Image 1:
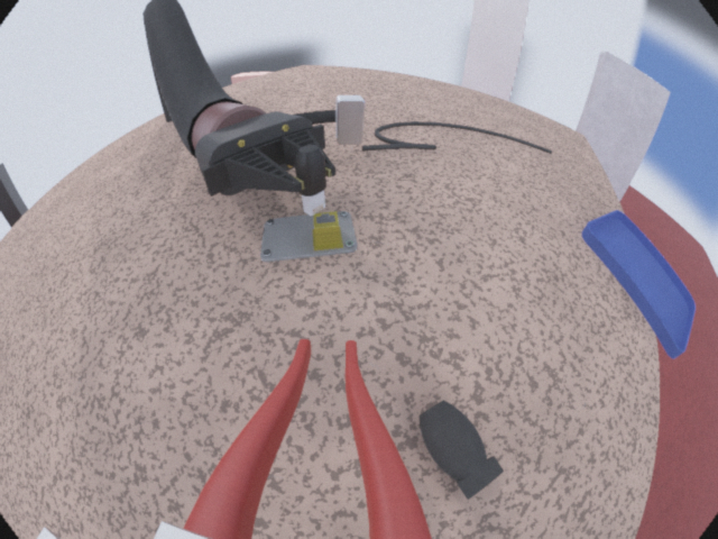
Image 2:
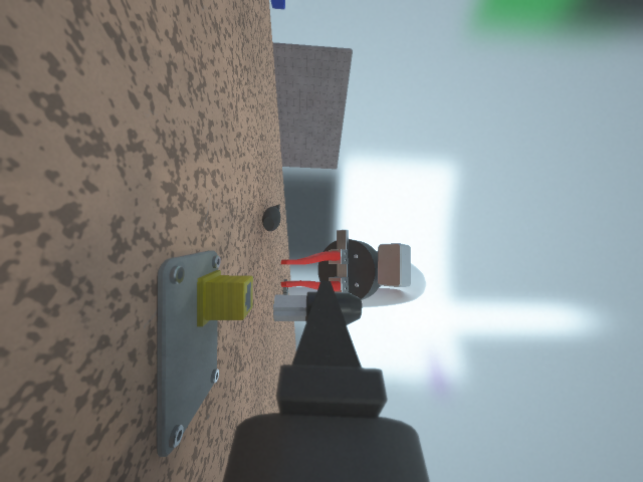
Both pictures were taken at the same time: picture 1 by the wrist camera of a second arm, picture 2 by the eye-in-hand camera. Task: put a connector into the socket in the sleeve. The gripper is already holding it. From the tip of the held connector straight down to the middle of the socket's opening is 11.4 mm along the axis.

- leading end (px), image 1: [314, 209]
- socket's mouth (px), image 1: [325, 219]
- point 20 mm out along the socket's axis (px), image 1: [323, 193]
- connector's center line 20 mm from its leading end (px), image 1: [311, 181]
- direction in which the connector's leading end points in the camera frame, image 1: [-0.02, 0.64, 0.77]
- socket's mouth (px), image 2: [248, 296]
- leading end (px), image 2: [274, 307]
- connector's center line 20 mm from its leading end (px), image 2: [316, 308]
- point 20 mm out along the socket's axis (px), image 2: [292, 297]
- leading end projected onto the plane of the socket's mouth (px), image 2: [250, 307]
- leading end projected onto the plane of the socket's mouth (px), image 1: [316, 223]
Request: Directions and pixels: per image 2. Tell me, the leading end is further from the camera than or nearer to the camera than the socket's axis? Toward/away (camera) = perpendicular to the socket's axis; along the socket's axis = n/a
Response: further
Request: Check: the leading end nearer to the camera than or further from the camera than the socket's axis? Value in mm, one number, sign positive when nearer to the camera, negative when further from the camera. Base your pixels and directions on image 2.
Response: -5
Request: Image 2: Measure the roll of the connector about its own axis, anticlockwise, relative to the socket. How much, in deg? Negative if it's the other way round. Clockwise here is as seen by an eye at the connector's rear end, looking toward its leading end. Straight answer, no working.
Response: 39
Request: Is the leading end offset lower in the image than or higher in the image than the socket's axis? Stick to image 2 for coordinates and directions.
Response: lower
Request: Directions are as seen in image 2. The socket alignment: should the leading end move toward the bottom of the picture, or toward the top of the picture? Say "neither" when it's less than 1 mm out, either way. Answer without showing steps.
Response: up
